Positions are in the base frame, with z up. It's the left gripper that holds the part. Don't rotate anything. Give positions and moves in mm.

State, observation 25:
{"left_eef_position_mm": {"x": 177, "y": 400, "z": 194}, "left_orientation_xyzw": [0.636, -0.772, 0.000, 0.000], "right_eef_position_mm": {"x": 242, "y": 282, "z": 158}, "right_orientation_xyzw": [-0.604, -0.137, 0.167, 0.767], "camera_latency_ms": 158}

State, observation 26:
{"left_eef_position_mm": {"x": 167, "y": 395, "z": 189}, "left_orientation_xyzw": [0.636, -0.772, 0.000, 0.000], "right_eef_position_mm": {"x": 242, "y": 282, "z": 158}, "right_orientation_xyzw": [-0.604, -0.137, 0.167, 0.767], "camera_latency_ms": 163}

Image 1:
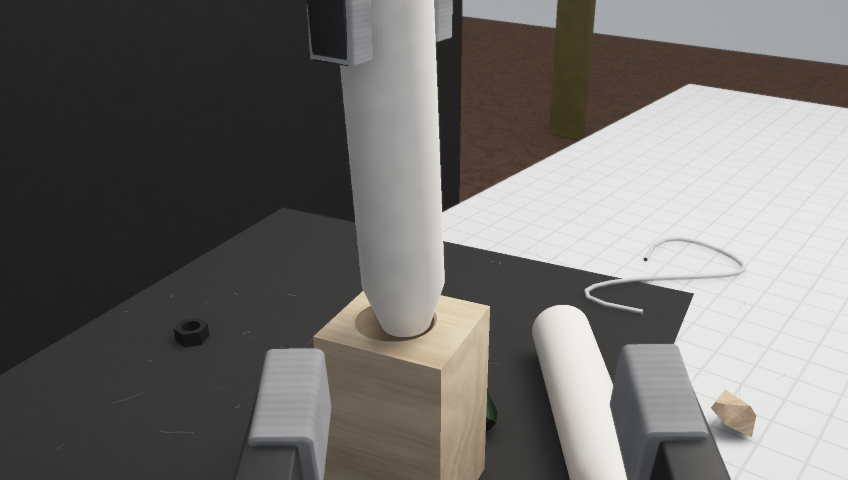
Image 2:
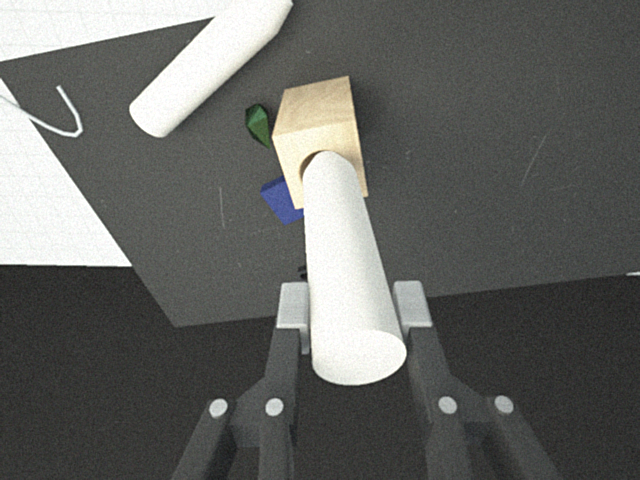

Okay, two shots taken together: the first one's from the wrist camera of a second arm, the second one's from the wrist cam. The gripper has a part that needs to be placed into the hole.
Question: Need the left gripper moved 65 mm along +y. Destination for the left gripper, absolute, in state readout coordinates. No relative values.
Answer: {"x": 167, "y": 460, "z": 189}
